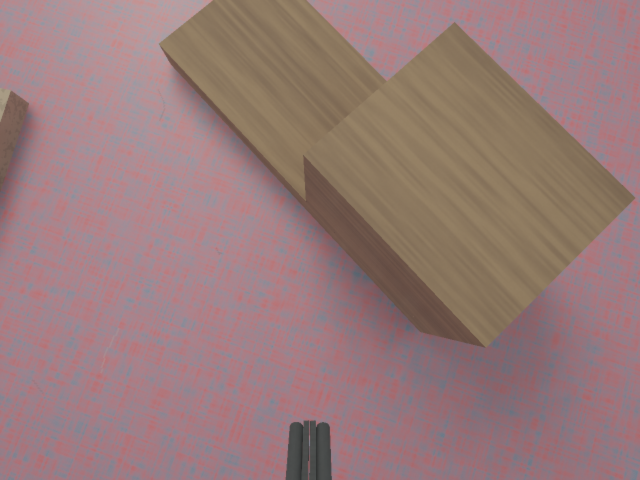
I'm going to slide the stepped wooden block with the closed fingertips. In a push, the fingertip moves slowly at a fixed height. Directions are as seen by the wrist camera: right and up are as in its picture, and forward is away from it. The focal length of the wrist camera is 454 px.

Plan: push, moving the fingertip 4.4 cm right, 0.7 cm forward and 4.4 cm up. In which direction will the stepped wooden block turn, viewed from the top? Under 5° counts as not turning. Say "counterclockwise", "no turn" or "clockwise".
counterclockwise

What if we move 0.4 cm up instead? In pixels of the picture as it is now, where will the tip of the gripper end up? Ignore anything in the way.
(309, 417)
